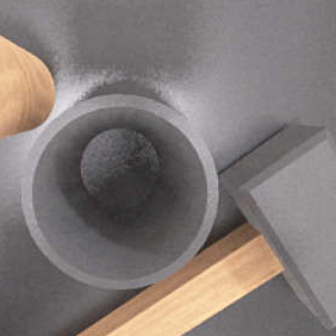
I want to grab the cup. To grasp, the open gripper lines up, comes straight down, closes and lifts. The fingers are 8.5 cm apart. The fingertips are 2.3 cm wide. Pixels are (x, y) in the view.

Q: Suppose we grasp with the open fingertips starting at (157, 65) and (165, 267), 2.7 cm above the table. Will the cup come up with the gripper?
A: Yes.
